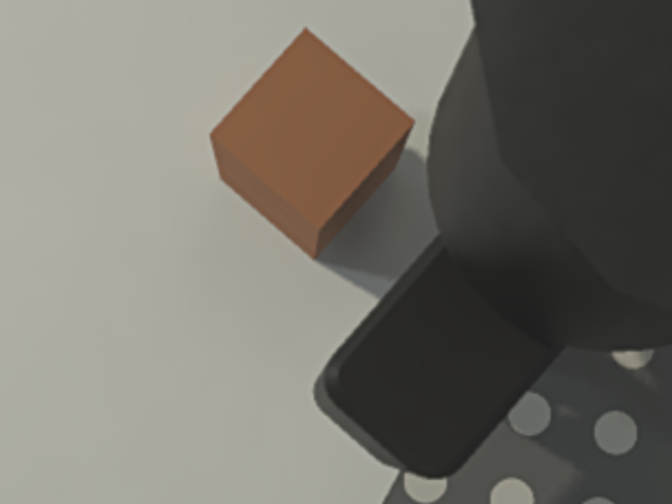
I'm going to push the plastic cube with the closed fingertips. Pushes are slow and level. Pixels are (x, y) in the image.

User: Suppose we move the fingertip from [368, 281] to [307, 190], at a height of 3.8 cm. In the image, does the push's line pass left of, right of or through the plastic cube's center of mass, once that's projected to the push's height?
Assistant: Left of it

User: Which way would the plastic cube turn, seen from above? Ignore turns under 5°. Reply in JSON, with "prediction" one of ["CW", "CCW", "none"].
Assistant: {"prediction": "CW"}
